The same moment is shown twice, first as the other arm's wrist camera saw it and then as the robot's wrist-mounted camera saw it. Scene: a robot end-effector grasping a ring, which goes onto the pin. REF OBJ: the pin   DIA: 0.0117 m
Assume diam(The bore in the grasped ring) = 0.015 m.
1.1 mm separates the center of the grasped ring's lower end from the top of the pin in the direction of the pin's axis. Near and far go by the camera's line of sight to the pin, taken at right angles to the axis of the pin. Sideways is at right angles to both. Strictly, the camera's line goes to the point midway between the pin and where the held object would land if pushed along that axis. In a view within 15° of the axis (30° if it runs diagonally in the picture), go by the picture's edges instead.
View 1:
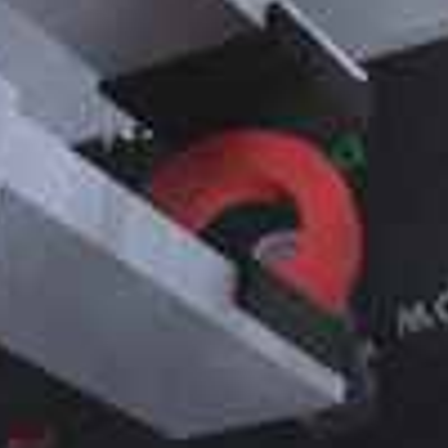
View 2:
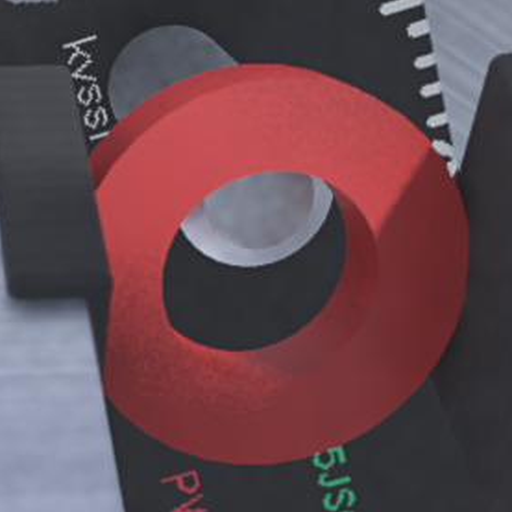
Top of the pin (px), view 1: (282, 264)
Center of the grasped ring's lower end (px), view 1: (250, 253)
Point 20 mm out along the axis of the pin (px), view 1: (247, 178)
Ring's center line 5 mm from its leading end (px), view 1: (242, 235)
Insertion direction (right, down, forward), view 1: [0.05, 0.60, 0.80]
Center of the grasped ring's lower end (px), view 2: (244, 253)
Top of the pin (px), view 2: (258, 197)
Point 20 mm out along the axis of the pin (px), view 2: (328, 283)
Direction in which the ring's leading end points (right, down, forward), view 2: [-0.04, -0.31, 0.95]
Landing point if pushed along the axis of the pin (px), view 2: (241, 249)
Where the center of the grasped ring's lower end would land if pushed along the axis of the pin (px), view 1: (252, 258)

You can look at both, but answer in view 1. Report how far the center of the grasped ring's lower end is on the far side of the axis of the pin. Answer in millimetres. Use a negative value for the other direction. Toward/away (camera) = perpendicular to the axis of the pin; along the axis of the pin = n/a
+2.6

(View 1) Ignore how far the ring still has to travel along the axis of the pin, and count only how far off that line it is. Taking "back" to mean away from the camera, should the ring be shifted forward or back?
forward

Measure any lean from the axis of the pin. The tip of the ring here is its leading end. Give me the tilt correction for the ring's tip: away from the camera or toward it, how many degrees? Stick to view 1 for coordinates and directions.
Toward the camera, 4.3°

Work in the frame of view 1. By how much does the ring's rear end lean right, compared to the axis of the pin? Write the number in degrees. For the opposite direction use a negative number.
+0.5

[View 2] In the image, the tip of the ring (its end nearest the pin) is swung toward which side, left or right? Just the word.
left

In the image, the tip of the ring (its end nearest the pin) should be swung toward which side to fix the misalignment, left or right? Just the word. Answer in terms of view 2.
right
